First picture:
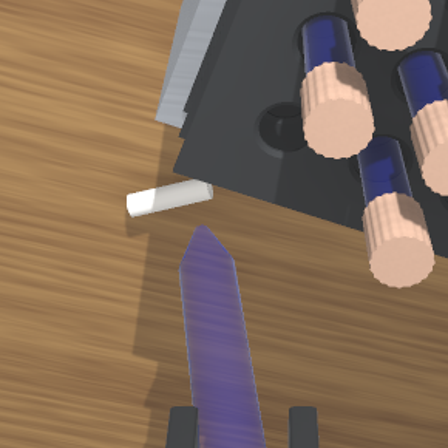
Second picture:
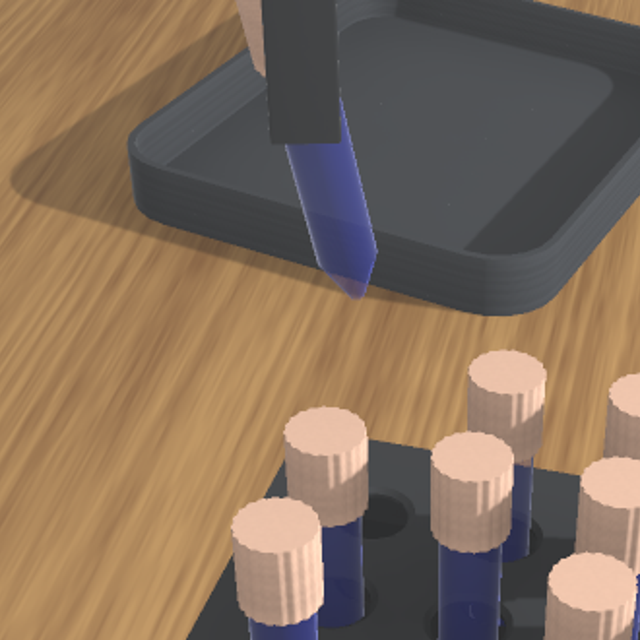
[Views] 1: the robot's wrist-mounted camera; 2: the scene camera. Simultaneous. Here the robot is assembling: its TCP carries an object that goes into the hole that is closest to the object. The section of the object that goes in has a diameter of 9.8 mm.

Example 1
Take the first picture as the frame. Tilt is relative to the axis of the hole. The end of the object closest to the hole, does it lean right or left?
It leans left.

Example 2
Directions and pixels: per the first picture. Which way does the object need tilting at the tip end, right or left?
Right

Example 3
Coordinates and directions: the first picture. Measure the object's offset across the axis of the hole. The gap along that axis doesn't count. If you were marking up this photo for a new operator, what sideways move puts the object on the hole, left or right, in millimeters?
Right, 16.1 mm

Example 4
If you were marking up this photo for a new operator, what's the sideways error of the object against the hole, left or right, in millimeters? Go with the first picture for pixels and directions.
Left, 16.1 mm

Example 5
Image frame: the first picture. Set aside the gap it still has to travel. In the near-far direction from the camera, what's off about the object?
It's too far from the camera.

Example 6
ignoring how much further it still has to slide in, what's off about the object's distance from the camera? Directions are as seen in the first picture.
it's too far

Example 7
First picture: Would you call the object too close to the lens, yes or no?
No

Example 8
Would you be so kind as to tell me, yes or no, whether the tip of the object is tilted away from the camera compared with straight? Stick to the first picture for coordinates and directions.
No

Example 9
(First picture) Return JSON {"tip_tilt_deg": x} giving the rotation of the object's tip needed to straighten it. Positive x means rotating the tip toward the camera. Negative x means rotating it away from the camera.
{"tip_tilt_deg": -10}

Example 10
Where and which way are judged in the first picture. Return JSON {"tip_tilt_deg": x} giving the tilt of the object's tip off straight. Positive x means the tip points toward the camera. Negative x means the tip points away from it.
{"tip_tilt_deg": 10}
